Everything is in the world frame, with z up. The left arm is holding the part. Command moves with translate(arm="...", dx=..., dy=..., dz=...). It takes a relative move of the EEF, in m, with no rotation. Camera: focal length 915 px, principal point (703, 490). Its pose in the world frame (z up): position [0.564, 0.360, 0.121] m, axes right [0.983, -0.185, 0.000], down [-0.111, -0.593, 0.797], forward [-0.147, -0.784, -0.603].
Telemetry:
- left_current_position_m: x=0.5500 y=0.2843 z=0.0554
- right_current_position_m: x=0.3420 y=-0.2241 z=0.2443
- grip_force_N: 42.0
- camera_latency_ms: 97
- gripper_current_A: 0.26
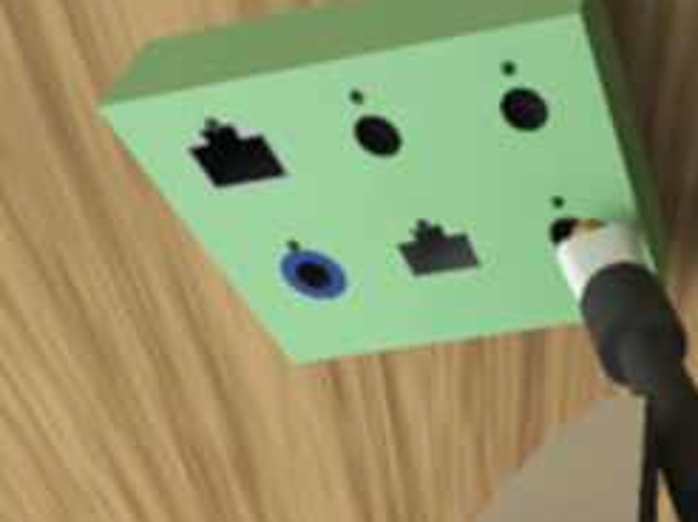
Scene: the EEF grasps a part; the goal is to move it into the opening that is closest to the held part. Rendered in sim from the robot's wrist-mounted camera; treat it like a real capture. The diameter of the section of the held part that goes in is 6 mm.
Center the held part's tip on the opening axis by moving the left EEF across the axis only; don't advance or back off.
translate(arm="left", dx=-0.0043, dy=-0.0017, dz=0.0000)
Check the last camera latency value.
97 ms
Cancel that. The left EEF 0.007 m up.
translate(arm="left", dx=0.0000, dy=0.0000, dz=0.0070)
